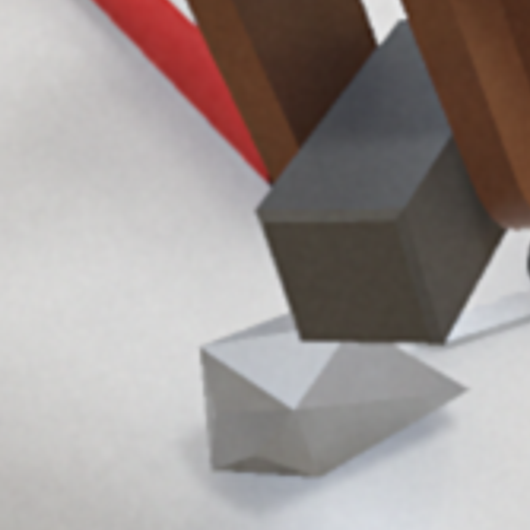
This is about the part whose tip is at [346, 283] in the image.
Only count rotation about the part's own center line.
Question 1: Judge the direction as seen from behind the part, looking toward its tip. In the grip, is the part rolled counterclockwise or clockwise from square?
counterclockwise
